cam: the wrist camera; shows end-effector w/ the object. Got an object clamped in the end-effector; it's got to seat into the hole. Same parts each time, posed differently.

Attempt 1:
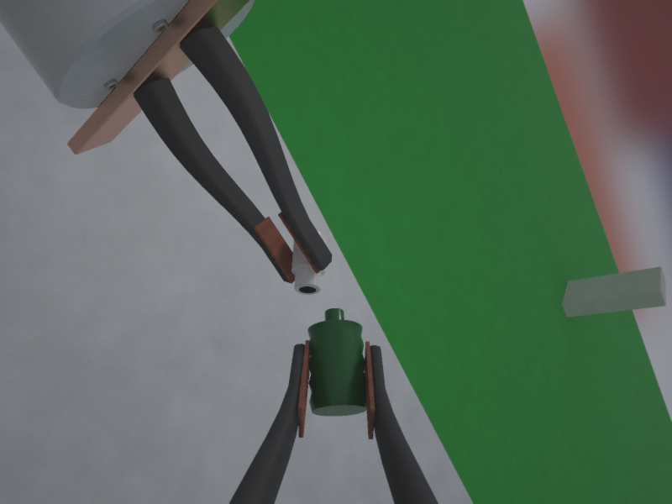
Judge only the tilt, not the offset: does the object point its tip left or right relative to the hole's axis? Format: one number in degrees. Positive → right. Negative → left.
-4
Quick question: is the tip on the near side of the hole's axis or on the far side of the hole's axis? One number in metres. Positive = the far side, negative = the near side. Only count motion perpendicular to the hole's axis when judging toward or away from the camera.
-0.0337
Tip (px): [334, 311]
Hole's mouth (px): [307, 289]
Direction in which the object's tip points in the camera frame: [-0.05, -0.87, 0.48]

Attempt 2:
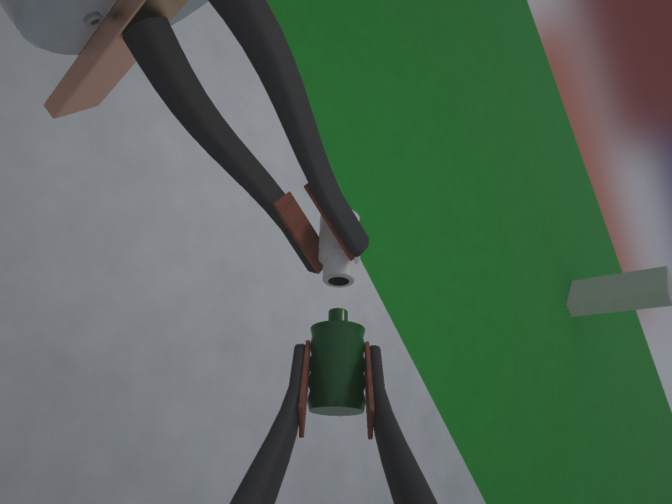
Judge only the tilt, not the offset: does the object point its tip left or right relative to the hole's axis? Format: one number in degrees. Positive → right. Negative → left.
0
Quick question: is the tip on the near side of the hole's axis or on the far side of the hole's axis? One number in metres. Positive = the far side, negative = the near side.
0.0000
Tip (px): [338, 311]
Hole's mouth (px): [338, 281]
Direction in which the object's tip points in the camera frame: [0.02, -0.89, 0.46]

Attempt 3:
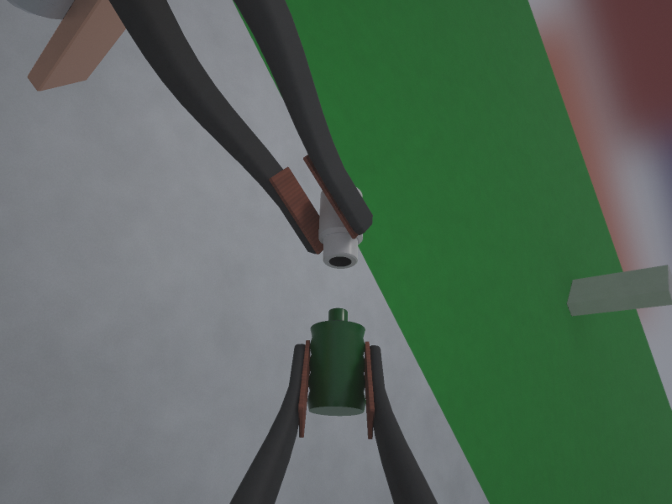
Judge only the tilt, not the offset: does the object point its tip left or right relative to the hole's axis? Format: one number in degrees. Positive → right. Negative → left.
0
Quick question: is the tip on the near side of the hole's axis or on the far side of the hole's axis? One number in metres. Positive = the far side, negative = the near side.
0.0113
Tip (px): [338, 311]
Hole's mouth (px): [340, 261]
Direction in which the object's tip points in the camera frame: [0.02, -0.89, 0.46]

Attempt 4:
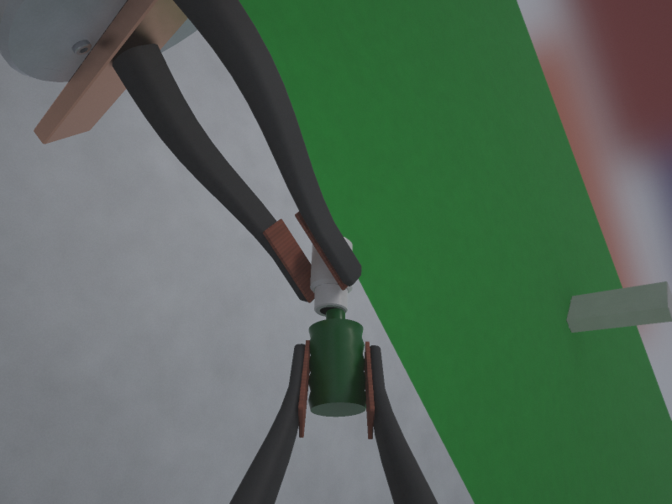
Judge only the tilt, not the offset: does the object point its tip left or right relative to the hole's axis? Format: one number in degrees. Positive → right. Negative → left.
-2
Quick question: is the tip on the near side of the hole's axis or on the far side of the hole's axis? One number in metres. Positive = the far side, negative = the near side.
0.0000
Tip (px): [335, 312]
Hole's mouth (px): [330, 311]
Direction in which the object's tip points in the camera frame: [-0.02, -0.85, 0.53]

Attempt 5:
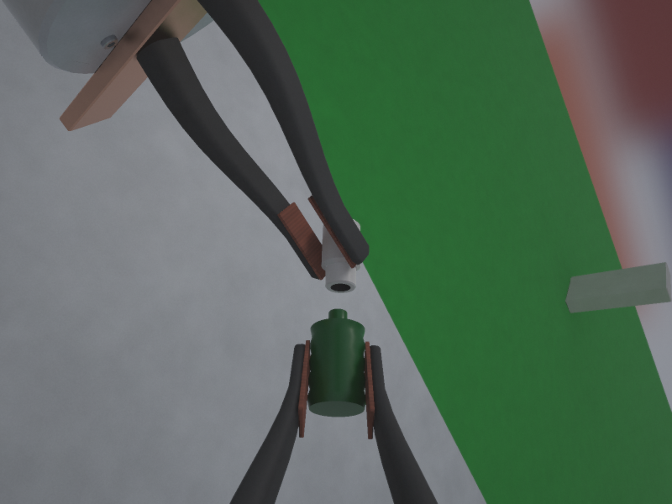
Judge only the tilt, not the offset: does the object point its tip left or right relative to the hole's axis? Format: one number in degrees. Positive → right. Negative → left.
0
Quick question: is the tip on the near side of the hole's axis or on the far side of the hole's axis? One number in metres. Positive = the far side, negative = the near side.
-0.0076
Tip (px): [337, 312]
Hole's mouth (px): [340, 287]
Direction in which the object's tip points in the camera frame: [0.02, -0.83, 0.55]

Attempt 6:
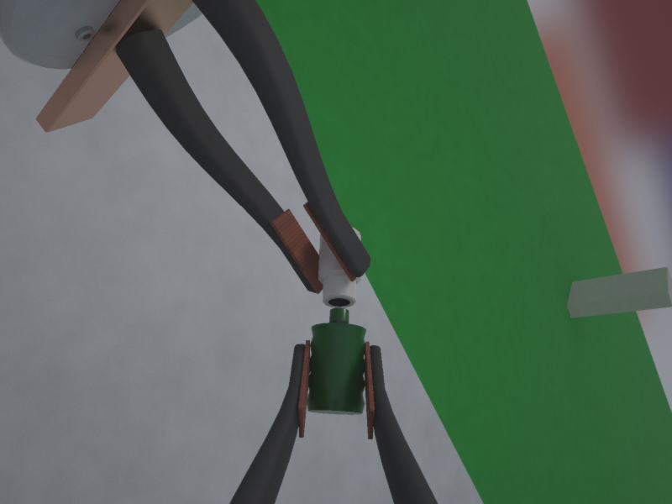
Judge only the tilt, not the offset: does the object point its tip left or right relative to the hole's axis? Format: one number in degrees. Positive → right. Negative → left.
2
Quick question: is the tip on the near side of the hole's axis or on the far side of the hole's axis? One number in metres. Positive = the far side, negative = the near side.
-0.0001
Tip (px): [339, 310]
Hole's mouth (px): [339, 302]
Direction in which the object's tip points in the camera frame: [0.05, -0.93, 0.37]

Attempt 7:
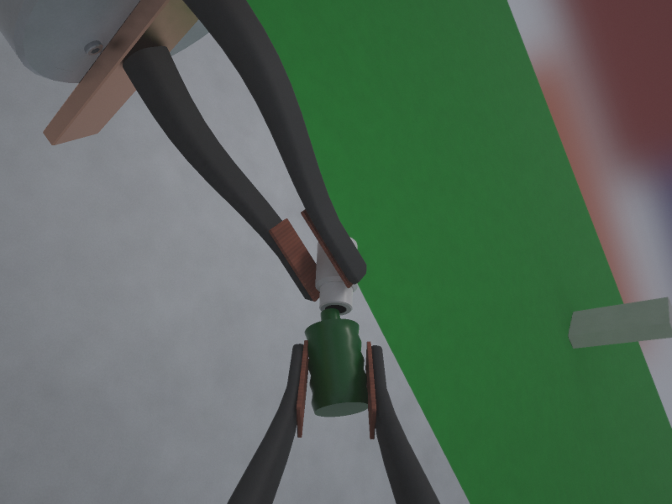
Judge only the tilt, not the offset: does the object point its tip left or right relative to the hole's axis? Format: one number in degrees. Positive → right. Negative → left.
-8
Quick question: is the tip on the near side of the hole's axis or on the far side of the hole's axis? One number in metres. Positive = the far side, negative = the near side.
-0.0003
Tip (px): [329, 312]
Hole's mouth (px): [335, 309]
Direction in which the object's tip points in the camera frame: [-0.12, -0.85, 0.51]

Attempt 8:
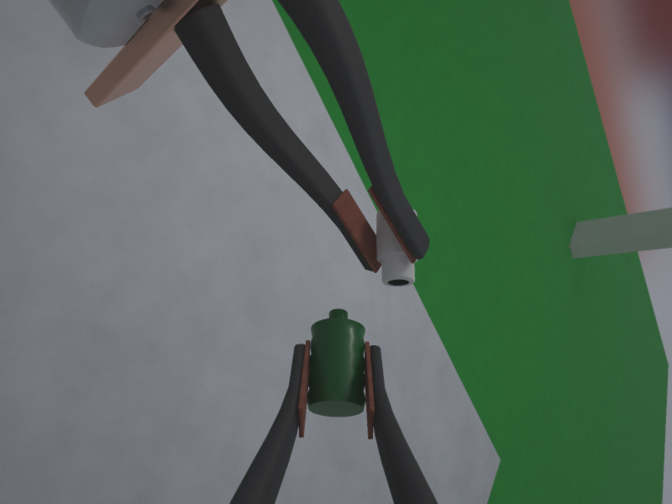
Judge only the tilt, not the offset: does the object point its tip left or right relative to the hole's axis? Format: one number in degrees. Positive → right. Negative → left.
0
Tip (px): [338, 312]
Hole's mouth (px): [398, 282]
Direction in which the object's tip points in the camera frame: [0.03, -0.83, 0.56]
